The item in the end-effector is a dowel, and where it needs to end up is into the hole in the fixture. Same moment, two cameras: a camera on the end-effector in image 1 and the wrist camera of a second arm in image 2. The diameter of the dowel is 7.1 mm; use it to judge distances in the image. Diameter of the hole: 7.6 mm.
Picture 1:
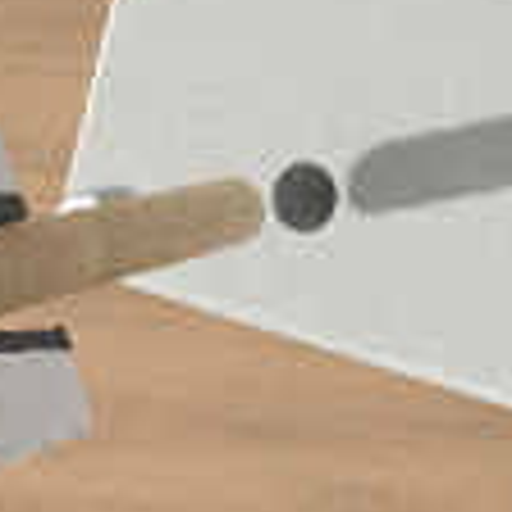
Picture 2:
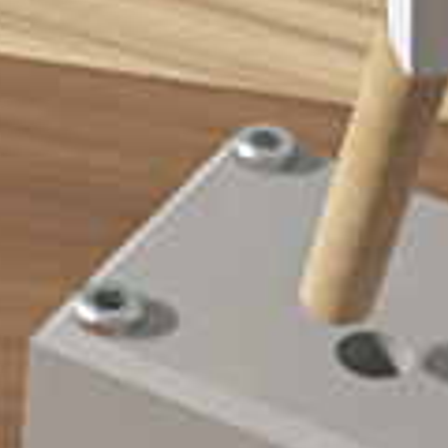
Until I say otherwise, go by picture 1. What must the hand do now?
Swing the dowel's back end 8 degrees toward the top of the picture and 6 degrees to the far side, pivoting on its tip. Move the dowel 1.8 mm toward the top of the picture and 4.2 mm to the near side. Then slide it straight in.
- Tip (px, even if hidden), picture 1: (235, 210)
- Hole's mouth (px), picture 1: (304, 197)
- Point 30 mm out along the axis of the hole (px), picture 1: (125, 184)
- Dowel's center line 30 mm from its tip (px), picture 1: (71, 251)
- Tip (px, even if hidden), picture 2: (335, 305)
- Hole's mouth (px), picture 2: (373, 354)
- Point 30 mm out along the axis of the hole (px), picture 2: (426, 85)
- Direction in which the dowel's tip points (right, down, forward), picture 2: [-0.15, 0.62, 0.77]
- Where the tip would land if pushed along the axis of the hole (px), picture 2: (327, 354)
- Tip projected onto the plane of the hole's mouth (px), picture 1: (267, 212)

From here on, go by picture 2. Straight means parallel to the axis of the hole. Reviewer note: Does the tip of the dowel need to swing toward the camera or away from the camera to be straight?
The tip needs to swing 9° toward the camera.

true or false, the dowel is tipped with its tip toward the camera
false

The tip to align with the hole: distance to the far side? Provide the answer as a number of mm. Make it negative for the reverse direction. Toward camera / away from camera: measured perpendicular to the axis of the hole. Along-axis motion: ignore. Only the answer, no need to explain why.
1.3
